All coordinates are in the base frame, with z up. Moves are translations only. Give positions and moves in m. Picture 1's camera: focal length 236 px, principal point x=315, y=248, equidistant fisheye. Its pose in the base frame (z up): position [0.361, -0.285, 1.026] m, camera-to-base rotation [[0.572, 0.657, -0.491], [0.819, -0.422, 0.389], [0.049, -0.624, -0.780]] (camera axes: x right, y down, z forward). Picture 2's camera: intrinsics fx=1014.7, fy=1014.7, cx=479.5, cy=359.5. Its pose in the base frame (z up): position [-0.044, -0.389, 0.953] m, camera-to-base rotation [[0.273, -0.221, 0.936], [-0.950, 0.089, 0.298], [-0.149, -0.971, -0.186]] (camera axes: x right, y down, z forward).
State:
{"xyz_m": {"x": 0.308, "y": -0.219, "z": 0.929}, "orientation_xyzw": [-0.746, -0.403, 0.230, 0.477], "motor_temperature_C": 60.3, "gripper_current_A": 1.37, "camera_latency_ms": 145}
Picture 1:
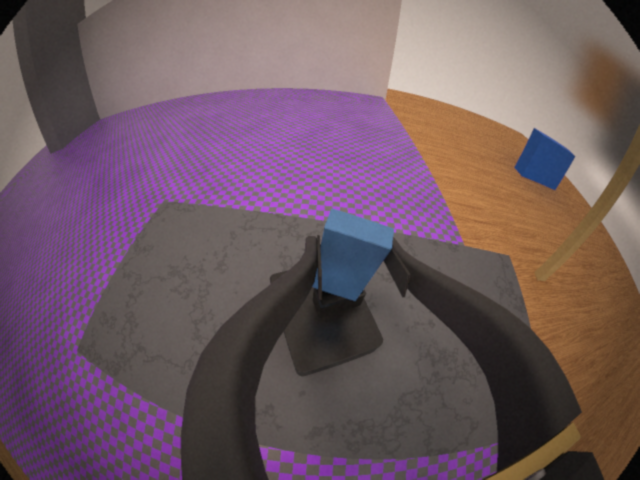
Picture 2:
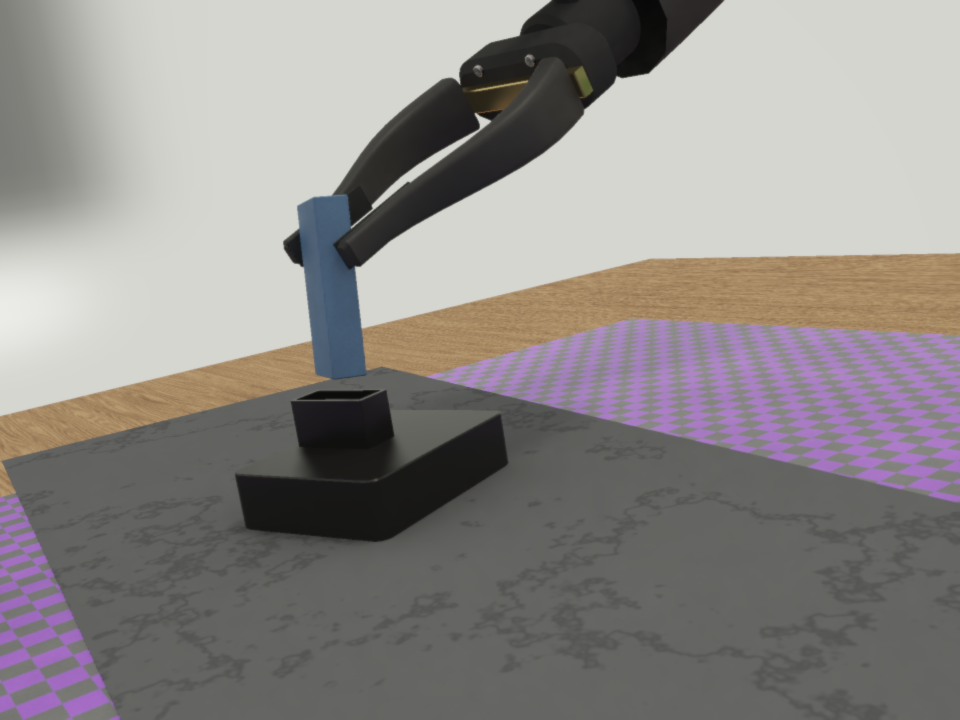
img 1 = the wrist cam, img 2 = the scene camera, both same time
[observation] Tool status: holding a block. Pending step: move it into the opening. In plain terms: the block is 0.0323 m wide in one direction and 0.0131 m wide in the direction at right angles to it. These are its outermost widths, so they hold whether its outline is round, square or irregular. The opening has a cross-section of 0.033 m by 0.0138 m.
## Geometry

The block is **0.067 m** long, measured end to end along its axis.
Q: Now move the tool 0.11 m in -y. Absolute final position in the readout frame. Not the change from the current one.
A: {"x": 0.308, "y": -0.329, "z": 0.929}
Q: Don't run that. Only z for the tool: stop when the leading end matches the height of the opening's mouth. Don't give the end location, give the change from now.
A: {"x": 0.000, "y": 0.000, "z": -0.008}
